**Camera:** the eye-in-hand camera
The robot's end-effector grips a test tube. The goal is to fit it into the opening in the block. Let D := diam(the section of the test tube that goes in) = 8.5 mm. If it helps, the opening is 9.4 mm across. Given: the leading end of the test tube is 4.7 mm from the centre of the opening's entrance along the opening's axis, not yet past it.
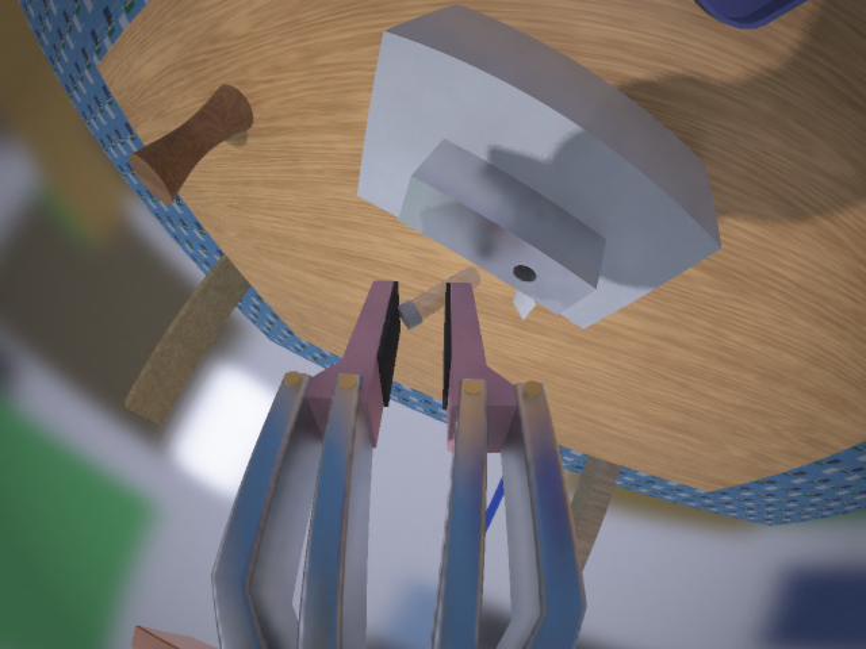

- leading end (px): (478, 273)
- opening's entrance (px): (524, 274)
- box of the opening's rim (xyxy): [513, 265, 535, 282]
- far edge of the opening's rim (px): (520, 280)
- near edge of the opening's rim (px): (528, 267)
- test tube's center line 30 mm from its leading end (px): (414, 311)
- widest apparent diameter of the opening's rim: 24 px
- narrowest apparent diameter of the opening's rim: 15 px
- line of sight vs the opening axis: 52 degrees
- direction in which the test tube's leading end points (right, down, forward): [0.83, -0.52, 0.21]
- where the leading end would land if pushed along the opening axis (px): (482, 265)
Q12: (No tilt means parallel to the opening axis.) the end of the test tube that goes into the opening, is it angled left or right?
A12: right
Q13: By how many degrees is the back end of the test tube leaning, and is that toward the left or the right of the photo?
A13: 30°, toward the left.
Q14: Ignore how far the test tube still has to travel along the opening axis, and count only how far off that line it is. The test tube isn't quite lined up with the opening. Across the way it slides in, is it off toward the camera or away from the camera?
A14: away
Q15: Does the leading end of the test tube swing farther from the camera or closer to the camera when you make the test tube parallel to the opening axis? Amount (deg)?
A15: farther, 6 degrees
